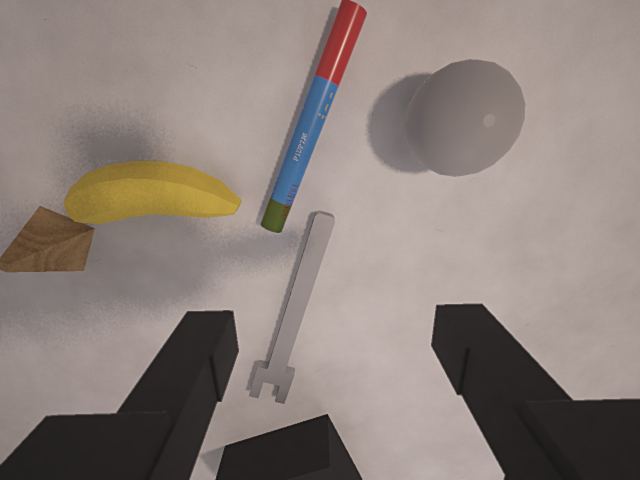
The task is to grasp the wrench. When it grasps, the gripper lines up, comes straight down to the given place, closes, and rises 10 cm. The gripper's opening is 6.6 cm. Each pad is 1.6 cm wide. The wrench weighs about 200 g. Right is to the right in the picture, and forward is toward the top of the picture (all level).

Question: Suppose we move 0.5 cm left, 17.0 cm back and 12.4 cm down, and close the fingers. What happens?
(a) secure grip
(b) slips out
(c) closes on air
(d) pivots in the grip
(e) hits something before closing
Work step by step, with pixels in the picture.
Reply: Open fingertips: (282, 401) and (354, 399)
Their height above the table: 0.4 cm
Way in: a finger hits the wrench at (279, 399).
Answer: e

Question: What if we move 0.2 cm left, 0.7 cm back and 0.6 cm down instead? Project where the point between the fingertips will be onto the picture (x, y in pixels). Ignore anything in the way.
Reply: (328, 335)

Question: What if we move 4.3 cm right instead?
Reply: (463, 327)
